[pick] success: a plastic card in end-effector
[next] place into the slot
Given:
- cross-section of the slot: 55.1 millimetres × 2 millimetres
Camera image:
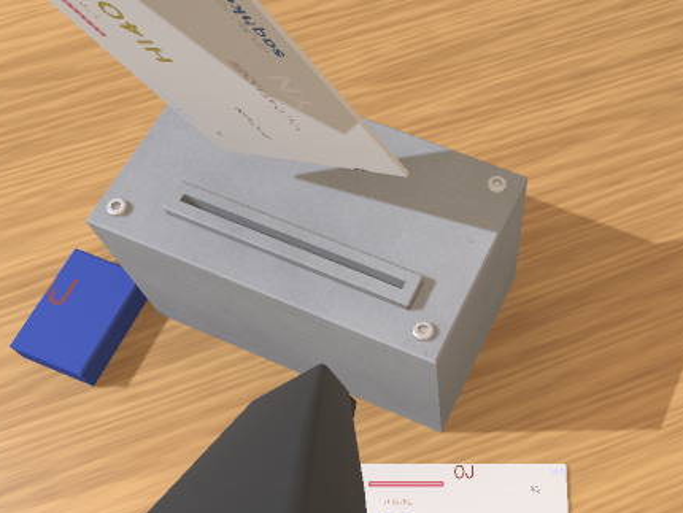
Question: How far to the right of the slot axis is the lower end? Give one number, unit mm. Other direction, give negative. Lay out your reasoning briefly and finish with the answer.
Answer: Lower end at (306, 160), slot at (290, 240)
Gap along the axis ≈ 20.1 mm
Pushed straight in, it lands at (323, 217)
Its miss has a component of 38.6 px to the right
Scale that way ≈ 4.57 px/mm
Offset = 38.6 / 4.57 = 8.4 mm
So: 8.4
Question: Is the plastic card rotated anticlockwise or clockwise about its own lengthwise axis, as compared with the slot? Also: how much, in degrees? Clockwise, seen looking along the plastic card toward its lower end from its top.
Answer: 3° clockwise
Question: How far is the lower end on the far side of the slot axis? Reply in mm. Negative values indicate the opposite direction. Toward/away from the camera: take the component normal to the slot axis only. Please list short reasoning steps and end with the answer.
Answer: Lower end at (306, 160), slot at (290, 240)
Gap along the axis ≈ 20.1 mm
Pushed straight in, it lands at (323, 217)
Its miss has a component of 12.6 px further from the camera
Scale that way ≈ 3.89 px/mm
Offset = 12.6 / 3.89 = 3.2 mm
So: 3.2
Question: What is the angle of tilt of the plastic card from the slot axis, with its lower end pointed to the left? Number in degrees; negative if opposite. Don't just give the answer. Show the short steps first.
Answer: Lower end at (306, 160)
30 mm back along its center line: (196, 54)
If it were straight, that would be at (273, 46)
The difference has a component of 75.5 px to the left
At about 6.1 px/mm, that's 75.5 / 6.1 = 12.4 mm
Its top leans asin(12.4 / 30) = 24° that way, so its lower end points to the right
So: -24
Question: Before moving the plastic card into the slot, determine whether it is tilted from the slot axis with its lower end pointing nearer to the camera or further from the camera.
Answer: nearer
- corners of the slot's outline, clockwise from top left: (185, 194), (404, 280), (400, 288), (180, 201)
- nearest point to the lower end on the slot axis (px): (269, 185)
